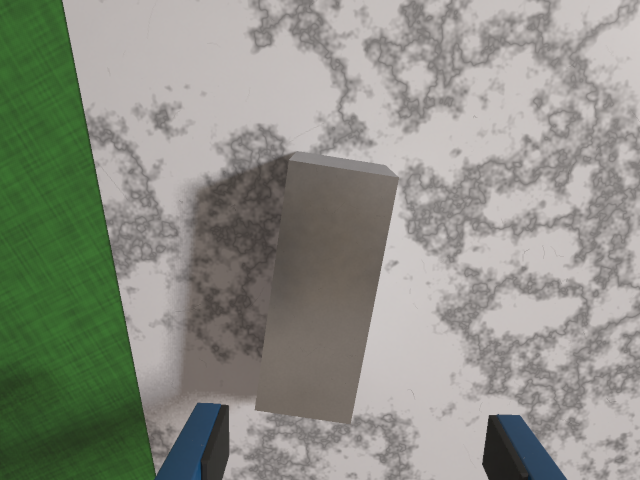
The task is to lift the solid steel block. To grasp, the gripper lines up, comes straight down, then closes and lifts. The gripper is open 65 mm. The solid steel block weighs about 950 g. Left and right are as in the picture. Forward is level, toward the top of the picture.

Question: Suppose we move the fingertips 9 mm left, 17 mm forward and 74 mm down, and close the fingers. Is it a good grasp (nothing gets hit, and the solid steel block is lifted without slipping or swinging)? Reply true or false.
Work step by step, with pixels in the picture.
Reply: Open fingertips: (241, 272) and (406, 278)
Their height above the table: 10 mm
Way in: clear.
The fingers overlap it by 28 mm from their tips.
Width at the pads: 36 mm
Once gripped, the pads press on it about 5° from head-on.
Weight: about 950 g
Center of mass: (322, 282), 0 mm horizontally from the middle of where it's gripped
The pads can hold that.
Answer: true

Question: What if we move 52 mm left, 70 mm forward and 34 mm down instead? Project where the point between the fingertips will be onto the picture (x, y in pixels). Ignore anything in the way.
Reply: (173, 145)

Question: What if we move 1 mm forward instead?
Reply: (356, 432)

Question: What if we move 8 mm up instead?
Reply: (358, 455)

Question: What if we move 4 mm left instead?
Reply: (341, 434)

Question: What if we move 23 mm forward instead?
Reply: (358, 352)

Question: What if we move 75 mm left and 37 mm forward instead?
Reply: (46, 297)
